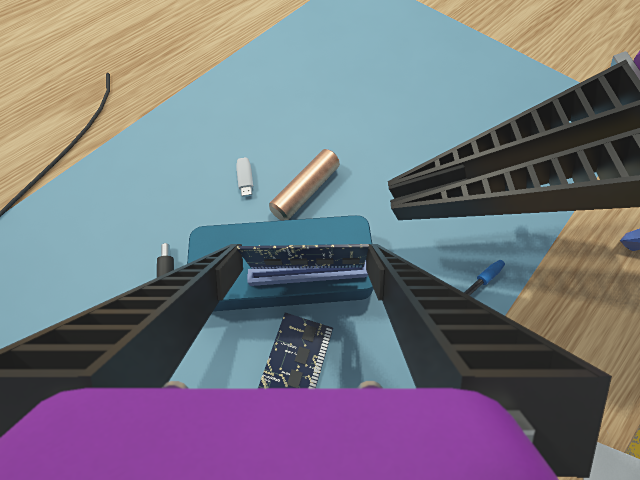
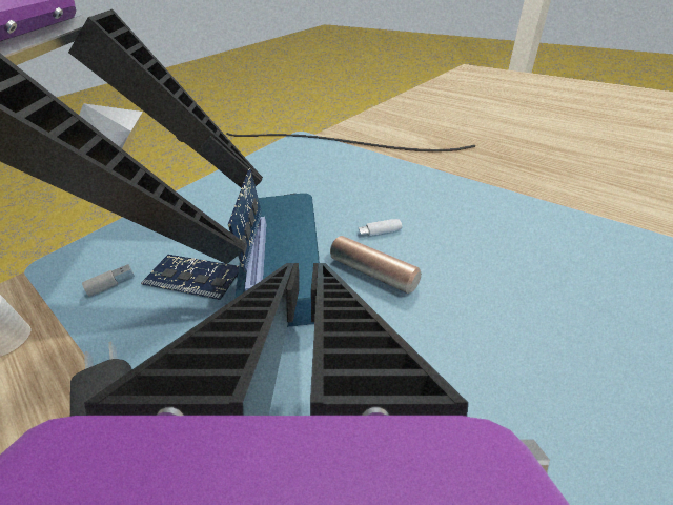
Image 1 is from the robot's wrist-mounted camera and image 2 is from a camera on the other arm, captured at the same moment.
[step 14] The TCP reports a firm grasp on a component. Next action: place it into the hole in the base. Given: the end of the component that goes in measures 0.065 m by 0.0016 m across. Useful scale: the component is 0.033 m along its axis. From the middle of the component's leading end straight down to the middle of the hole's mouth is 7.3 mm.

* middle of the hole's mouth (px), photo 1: [308, 271]

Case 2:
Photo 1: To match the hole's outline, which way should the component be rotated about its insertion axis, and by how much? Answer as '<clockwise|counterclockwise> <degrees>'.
counterclockwise 5

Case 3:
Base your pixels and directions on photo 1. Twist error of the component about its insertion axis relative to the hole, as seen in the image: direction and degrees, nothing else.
clockwise 5°
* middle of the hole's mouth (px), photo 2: [256, 248]
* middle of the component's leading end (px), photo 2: [253, 239]
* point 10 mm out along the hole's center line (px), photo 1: [307, 265]
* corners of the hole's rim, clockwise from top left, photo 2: [256, 219], [260, 218], [255, 284], [249, 284]
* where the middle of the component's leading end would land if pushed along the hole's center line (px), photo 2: [255, 248]

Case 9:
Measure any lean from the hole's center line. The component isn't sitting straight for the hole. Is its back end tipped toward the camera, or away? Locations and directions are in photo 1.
Toward

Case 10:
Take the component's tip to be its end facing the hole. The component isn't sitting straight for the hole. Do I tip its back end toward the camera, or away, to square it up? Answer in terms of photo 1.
Away

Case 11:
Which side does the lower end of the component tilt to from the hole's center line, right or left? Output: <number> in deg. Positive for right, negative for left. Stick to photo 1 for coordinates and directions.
3

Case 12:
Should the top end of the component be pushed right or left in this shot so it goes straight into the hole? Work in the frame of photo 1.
Right.
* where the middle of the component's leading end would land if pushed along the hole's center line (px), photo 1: [307, 271]
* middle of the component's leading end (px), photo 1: [307, 267]
